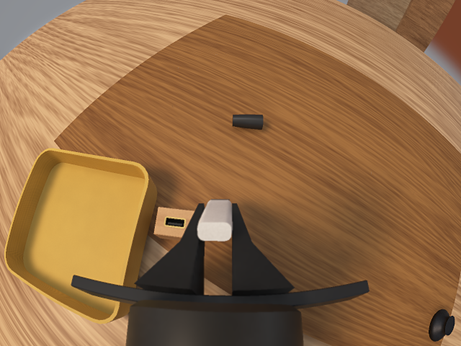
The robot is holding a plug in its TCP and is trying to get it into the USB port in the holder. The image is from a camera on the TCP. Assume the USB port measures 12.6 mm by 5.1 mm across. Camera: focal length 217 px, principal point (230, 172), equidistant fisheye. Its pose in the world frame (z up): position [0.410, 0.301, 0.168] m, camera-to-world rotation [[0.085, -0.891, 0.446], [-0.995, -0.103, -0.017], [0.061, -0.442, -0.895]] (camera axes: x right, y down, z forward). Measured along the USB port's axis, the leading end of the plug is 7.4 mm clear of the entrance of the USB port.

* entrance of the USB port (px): (174, 222)
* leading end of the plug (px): (220, 202)
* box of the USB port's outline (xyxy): [165, 217, 184, 227]
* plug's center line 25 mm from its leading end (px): (218, 212)
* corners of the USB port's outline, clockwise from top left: (166, 217), (184, 219), (183, 227), (165, 224)
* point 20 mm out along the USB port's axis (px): (168, 214)
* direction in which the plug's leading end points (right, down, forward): [0.00, -0.09, 1.00]

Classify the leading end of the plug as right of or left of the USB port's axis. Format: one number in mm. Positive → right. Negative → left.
32

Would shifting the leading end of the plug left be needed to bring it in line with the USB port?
yes

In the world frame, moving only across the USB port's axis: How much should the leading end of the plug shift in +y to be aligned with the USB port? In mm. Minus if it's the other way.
28

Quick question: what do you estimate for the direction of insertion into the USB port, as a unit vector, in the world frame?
[0.00, 0.00, -1.00]

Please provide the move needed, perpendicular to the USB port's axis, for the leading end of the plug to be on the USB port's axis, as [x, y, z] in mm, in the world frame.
[-15.0, 28.4, 0.0]

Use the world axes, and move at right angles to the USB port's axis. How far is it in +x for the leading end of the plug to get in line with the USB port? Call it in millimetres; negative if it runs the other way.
-15

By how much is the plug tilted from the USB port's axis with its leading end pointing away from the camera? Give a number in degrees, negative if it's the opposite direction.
29.0

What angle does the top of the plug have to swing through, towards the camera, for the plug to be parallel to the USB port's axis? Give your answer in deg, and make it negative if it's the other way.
-29.0

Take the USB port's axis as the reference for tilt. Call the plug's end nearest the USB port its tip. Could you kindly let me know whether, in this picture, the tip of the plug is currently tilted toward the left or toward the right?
The tip is tilted toward the right.

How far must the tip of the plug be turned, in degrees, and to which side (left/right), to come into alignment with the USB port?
12.7 degrees, left

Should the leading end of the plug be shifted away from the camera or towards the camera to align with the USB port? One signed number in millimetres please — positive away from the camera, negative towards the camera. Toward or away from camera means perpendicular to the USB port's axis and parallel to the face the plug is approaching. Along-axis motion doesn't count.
-2

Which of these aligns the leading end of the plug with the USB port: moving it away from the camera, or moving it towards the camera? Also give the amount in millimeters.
2 mm towards
